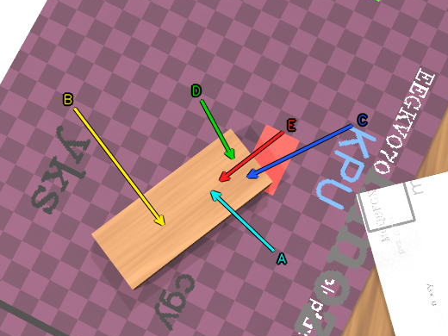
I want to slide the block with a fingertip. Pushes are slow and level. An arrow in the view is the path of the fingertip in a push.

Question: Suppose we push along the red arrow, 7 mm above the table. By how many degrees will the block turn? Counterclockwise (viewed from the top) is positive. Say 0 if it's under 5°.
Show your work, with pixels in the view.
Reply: The push goes from [282, 132] to [221, 179].
In the view, it goes mostly left.
The center of mass is at [182, 209].
The push's line passes through the center of mass.
Pushing left, through the center of mass, slides it with almost no turn.
Answer: 0
